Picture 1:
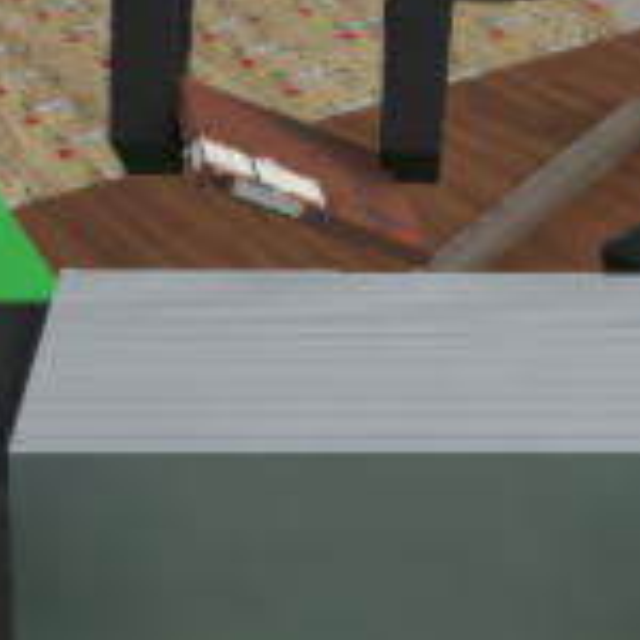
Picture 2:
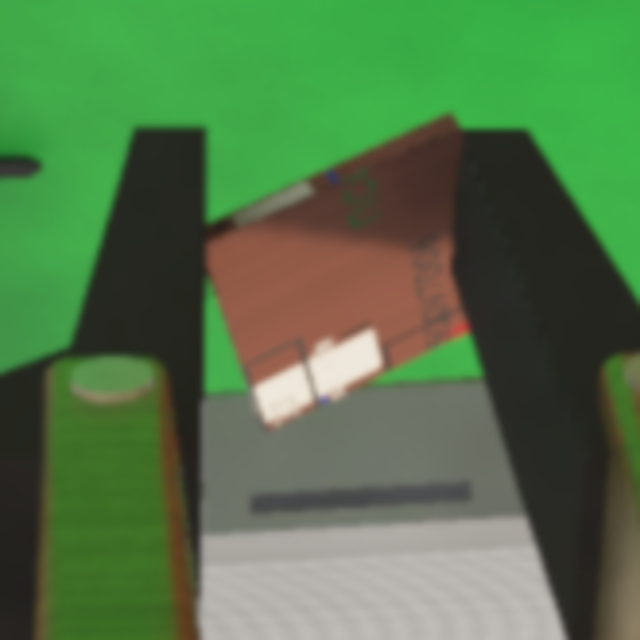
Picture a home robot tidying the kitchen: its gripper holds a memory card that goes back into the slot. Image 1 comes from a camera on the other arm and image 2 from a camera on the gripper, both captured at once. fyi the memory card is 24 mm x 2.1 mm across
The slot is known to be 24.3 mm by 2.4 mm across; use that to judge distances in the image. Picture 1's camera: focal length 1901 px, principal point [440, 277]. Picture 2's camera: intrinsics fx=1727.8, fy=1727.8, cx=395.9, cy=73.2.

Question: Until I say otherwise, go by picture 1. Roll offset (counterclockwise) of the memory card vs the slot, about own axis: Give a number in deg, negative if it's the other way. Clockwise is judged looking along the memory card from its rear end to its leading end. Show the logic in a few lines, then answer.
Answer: Across its leading end, its midline runs from [313, 228] to [322, 208]
Matched to the slot, that would run from [318, 229] to [318, 208]
So it's rolled about 23° counterclockwise
So: +23

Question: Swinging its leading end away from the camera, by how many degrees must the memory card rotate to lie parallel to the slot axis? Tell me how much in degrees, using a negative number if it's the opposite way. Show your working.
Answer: Leading end at [318, 218]
30 mm back along its center line: [278, 126]
If it were straight, that would be at [308, 139]
The difference has a component of 16.8 px towards the camera
At about 8.94 px/mm, that's 16.8 / 8.94 = 1.9 mm
Its rear end leans asin(1.9 / 30) = 4° that way, so its leading end points away from the camera
So: -4

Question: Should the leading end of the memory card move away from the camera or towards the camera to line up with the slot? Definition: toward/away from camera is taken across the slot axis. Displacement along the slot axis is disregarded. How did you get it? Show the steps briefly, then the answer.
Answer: Picture 1: leading end at [318, 218], slot at [310, 331]
Picture 2: leading end at [373, 370], slot at [361, 497]
Let g be the gap along the axis, d the offset away from picture 1's camera, and s the offset to the right in picture 1
s ≈ 1.7 mm
In picture 1 it looks 10.5 mm out along the axis: 0.35 g - 0.94 d + 0.02 s = 10.5
In picture 2 it looks 12.0 mm out along the axis: 0.49 g + 0.87 d - 0.09 s = 12.0
Solving: g = 26.8 mm, d = -1.1 mm
So: Away

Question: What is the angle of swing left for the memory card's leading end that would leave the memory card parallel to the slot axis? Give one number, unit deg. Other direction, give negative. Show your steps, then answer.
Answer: Leading end at [318, 218]
30 mm back along its center line: [278, 126]
If it were straight, that would be at [308, 139]
The difference has a component of 28.0 px left
At about 9.22 px/mm, that's 28.0 / 9.22 = 3.0 mm
Its rear end leans asin(3.0 / 30) = 6° that way, so its leading end points right
So: +6

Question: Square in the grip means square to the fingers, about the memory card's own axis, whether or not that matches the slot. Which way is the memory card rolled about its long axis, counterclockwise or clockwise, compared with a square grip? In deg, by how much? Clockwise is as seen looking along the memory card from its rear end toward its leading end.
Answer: Counterclockwise, 23°
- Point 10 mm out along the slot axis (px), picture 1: [307, 291]
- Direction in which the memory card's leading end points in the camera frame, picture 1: [0.20, 0.36, -0.91]
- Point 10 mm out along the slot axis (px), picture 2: [359, 450]
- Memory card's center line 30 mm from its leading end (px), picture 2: [331, 190]
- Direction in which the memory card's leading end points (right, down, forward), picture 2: [0.11, 0.63, 0.77]
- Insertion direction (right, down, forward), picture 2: [0.00, 0.68, 0.73]
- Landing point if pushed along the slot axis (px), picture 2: [375, 508]
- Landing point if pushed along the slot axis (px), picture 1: [330, 315]
